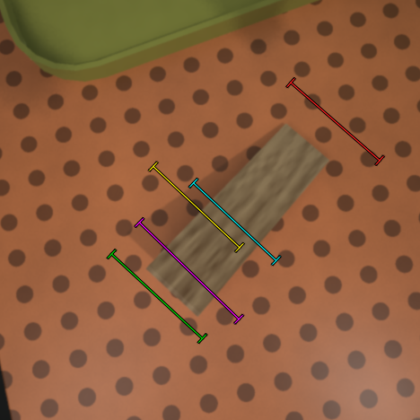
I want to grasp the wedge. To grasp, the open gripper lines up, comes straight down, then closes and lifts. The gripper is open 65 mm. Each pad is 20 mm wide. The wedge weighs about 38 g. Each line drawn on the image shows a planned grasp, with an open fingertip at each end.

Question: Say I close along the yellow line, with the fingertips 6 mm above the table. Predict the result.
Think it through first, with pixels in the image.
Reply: Open fingertips: (153, 166) and (239, 247)
Way in: a finger hits the wedge at (228, 263).
Answer: A finger hits the wedge on the way in.
